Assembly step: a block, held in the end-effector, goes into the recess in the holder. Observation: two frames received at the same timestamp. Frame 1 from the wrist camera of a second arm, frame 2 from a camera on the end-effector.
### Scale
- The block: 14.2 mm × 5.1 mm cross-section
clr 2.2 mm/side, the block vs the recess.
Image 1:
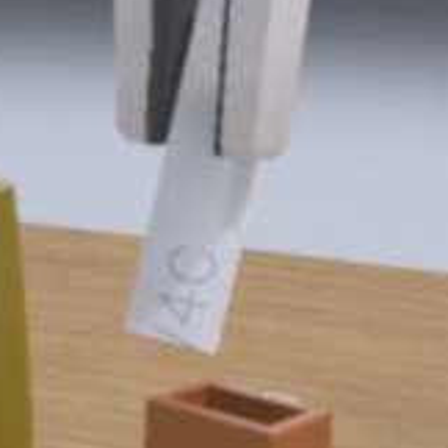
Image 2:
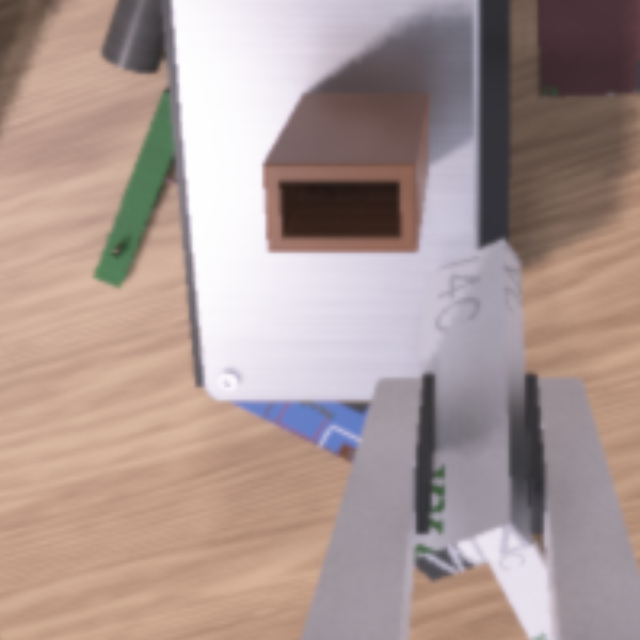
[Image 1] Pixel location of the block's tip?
(169, 342)
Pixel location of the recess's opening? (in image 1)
(238, 404)
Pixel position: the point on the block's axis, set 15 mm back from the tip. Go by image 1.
(192, 247)
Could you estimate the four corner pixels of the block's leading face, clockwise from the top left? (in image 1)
(123, 330), (128, 331), (215, 353), (212, 353)
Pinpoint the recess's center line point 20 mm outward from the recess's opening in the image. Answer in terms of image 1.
(243, 268)
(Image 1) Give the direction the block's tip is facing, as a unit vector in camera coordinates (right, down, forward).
[-0.24, 0.96, 0.12]
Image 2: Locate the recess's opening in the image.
(340, 209)
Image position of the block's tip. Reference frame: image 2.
(471, 267)
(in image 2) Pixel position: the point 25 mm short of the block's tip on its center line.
(471, 387)
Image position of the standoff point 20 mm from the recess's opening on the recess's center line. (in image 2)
(325, 256)
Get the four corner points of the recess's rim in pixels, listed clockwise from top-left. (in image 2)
(278, 180), (400, 180), (401, 238), (282, 238)
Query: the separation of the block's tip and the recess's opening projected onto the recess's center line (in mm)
3.6
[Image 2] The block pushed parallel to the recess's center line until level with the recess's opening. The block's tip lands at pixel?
(472, 258)
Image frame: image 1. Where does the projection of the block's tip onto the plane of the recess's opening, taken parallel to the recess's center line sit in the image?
(169, 364)
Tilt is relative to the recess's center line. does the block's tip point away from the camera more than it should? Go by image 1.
no
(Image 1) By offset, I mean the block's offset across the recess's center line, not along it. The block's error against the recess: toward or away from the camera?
Away
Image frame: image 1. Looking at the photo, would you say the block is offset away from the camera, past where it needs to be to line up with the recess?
Yes
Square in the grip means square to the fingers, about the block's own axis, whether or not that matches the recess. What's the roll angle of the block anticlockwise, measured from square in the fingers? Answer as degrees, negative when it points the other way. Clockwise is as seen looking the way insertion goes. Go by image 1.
+31
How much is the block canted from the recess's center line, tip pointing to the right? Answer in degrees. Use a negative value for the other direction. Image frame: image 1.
-12
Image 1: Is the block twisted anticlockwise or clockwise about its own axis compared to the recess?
anticlockwise
